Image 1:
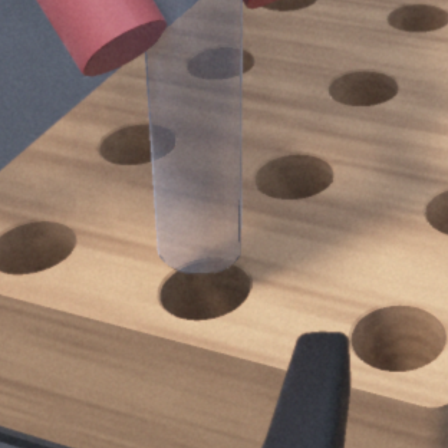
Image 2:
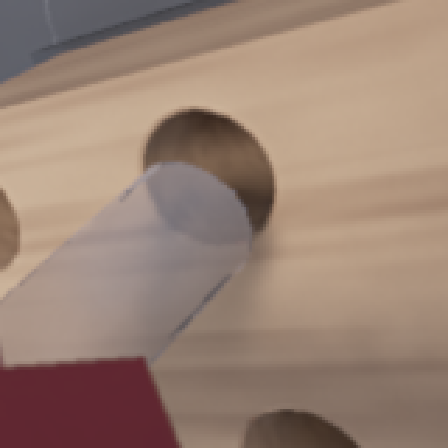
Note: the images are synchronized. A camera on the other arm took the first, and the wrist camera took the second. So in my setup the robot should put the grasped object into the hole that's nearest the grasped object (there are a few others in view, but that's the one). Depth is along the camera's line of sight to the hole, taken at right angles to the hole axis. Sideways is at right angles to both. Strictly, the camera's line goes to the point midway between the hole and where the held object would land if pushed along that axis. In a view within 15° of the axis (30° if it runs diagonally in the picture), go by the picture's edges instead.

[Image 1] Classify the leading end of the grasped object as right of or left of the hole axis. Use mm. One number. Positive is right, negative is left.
+0.5

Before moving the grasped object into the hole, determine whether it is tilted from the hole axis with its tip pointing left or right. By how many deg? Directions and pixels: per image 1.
Left, 9°

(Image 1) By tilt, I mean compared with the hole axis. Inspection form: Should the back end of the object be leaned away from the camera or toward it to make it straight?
The back end should be leaned 2° toward the camera.

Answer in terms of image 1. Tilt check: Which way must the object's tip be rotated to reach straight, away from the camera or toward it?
The tip must be rotated 2° away from the camera.

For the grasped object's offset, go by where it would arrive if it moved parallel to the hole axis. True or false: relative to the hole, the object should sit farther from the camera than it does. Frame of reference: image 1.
False
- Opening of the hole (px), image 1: (205, 288)
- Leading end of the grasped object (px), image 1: (199, 253)
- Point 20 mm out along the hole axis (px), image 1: (185, 204)
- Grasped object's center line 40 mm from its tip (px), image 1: (194, 52)
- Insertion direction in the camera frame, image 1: [0.02, 0.70, 0.71]
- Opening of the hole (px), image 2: (204, 179)
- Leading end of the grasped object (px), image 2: (195, 217)
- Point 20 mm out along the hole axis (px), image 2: (117, 244)
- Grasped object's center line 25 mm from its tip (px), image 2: (71, 337)
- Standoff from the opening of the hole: 6.4 mm
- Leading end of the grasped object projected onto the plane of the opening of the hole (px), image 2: (220, 197)
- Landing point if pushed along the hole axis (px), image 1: (205, 278)

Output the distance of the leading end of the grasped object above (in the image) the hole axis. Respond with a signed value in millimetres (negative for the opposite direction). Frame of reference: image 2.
-2.9
